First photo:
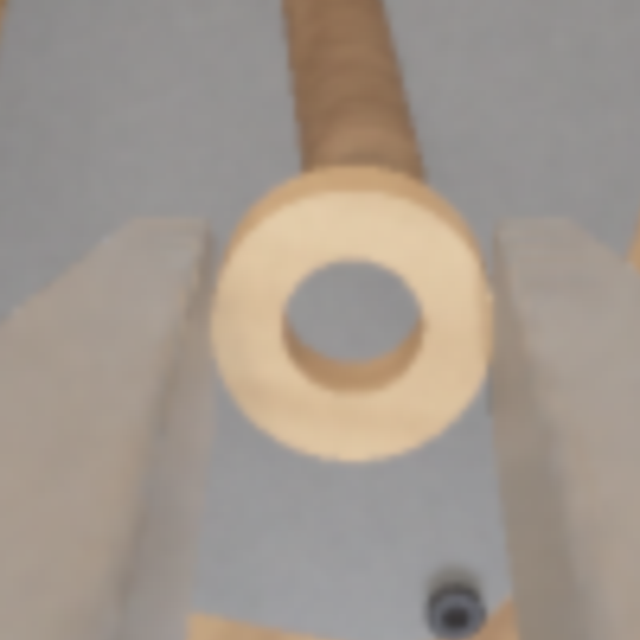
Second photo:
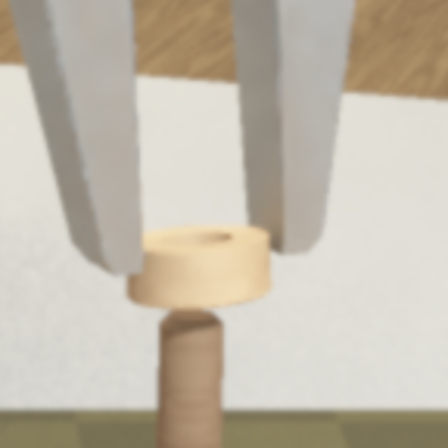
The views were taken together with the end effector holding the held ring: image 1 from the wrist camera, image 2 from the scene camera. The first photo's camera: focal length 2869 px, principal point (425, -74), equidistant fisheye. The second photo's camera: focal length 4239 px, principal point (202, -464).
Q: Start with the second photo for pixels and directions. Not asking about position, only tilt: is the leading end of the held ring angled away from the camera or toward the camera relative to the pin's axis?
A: toward
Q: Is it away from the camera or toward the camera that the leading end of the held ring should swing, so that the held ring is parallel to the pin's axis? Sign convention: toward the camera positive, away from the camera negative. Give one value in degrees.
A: -4
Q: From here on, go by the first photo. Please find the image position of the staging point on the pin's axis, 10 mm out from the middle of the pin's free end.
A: (377, 252)
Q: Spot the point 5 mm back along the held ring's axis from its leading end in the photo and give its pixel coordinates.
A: (352, 322)
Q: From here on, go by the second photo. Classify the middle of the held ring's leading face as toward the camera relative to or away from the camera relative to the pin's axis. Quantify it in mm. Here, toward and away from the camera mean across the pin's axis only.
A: 5.1 mm toward
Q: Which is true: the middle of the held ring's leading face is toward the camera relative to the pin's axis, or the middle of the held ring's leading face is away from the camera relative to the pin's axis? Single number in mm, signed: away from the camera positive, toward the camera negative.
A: -5.1
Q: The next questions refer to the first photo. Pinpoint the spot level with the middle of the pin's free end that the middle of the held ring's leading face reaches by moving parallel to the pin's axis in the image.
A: (349, 273)
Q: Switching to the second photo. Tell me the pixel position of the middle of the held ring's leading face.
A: (199, 294)
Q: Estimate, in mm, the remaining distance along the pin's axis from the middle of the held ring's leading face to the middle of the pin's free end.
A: 3.6 mm
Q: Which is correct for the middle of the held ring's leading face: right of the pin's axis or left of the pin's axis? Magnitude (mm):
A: 0.7 mm right
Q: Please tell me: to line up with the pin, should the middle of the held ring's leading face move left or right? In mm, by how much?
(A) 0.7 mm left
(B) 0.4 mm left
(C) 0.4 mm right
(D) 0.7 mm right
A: A
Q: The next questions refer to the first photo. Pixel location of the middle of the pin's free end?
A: (366, 190)
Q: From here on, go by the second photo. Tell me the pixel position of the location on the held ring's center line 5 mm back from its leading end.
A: (196, 247)
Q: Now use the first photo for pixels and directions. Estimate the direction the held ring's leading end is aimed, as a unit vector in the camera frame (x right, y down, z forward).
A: [-0.02, -0.16, 0.99]
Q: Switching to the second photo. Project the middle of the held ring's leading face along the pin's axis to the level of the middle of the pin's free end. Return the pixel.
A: (198, 327)
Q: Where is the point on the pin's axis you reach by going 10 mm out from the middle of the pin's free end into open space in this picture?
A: (194, 223)
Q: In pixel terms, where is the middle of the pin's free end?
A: (192, 314)
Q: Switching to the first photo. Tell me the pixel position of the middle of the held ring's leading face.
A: (352, 296)
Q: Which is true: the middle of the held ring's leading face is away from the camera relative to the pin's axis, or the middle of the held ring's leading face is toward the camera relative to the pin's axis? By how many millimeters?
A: 4.9 mm away
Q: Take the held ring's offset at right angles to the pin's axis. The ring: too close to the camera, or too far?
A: Too far
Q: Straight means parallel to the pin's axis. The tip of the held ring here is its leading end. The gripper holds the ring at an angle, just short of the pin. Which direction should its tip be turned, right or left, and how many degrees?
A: Left, 2 degrees
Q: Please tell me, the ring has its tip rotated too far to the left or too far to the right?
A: Too far to the right.
